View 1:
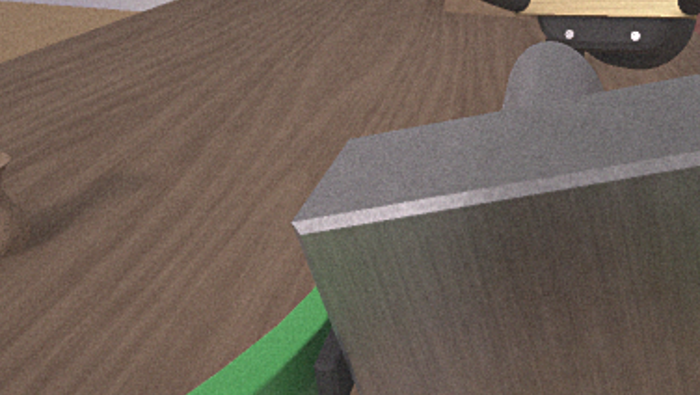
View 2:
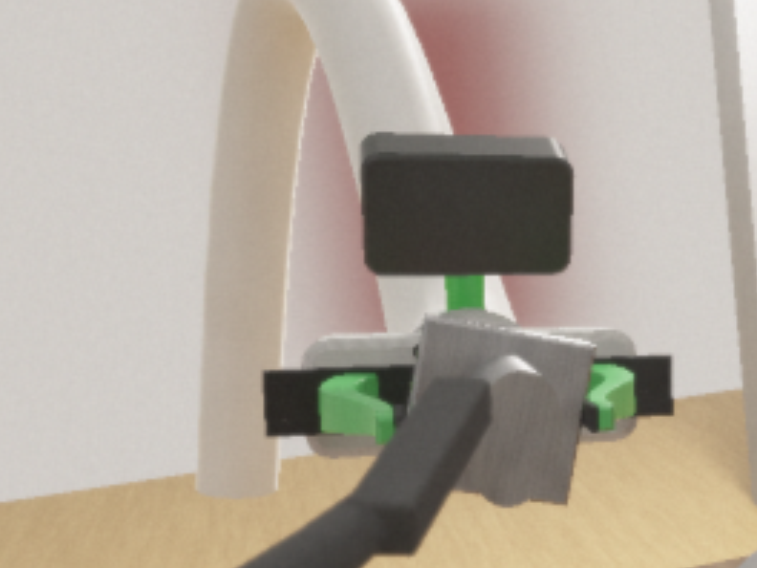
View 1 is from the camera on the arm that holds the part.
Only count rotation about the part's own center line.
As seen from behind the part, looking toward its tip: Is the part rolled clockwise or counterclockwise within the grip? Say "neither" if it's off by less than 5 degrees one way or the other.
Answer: Counterclockwise
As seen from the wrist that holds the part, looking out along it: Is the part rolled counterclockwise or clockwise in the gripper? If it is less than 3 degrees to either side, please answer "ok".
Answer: Counterclockwise
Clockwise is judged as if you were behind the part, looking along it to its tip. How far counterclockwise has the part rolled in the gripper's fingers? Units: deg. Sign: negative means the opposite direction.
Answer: 12
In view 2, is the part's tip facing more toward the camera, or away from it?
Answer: Toward
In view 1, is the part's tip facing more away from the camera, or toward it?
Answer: Away
